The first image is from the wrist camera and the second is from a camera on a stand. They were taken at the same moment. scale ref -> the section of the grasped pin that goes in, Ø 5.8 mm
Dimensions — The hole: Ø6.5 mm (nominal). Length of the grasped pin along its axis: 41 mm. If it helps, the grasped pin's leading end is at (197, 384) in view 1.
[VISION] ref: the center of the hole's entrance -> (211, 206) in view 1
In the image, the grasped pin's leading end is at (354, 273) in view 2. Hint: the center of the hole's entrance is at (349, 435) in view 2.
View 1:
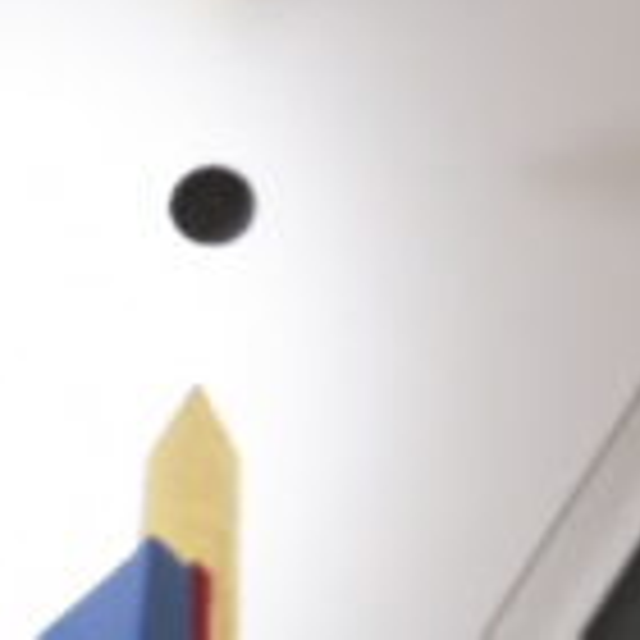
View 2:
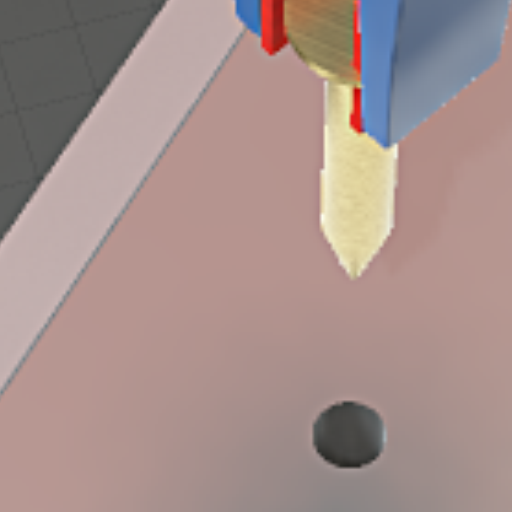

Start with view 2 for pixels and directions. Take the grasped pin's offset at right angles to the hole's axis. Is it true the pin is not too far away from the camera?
No
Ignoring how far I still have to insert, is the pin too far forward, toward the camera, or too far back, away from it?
It's too far back.
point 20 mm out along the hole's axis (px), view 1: (201, 350)
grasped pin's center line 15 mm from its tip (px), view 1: (188, 538)
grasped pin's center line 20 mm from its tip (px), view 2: (360, 148)
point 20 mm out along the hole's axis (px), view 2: (354, 318)
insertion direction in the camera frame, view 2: [-0.05, 0.64, 0.77]
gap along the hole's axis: 25.7 mm
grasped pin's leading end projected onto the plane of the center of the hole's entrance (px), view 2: (348, 425)
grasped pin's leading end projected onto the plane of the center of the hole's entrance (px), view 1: (210, 193)
